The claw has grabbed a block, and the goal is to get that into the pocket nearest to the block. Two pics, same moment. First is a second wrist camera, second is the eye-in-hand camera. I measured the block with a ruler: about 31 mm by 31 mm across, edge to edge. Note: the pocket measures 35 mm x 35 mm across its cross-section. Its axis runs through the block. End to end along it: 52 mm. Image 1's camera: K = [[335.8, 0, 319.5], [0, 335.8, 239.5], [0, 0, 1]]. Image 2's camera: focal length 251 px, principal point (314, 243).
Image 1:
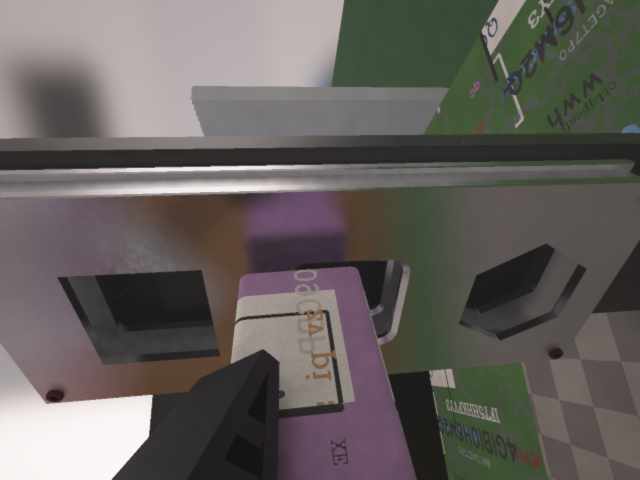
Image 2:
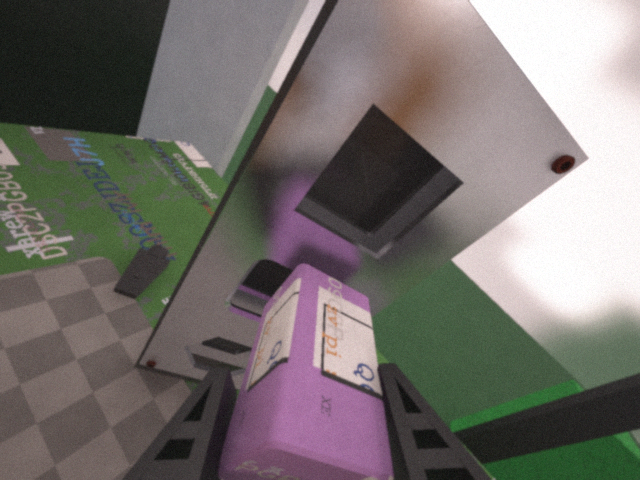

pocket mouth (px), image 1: (345, 308)
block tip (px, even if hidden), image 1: (301, 307)
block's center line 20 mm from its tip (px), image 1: (306, 372)
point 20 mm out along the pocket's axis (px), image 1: (358, 361)
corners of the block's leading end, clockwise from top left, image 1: (242, 274), (355, 266), (349, 333), (255, 341)
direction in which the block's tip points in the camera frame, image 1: [-0.11, -0.63, 0.77]
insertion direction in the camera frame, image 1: [-0.11, -0.55, 0.83]
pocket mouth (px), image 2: (278, 300)
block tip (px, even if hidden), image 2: (314, 302)
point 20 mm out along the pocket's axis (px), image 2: (273, 343)
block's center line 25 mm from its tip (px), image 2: (309, 363)
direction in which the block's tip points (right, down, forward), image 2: [0.07, -0.57, 0.82]
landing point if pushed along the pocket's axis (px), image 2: (314, 289)
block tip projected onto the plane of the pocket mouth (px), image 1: (300, 291)

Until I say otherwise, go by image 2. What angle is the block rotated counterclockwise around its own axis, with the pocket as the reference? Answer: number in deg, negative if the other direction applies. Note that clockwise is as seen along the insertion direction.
+2

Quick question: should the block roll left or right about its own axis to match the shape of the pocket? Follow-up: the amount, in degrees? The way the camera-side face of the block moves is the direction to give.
2° right

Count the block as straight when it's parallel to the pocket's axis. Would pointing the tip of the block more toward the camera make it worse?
No

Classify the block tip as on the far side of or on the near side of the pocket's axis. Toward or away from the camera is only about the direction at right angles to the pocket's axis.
near side

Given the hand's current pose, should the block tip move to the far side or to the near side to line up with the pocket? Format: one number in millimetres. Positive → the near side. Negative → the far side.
-8

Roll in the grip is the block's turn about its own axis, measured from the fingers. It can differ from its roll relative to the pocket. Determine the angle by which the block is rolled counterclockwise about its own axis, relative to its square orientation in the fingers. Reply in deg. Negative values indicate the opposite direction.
-32

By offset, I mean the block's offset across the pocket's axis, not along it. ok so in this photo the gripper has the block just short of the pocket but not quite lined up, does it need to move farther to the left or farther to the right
farther to the left

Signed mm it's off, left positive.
-15 mm

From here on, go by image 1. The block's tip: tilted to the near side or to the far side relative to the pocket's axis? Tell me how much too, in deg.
5° to the near side

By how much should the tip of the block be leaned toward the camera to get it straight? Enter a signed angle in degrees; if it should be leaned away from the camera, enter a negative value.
-5°
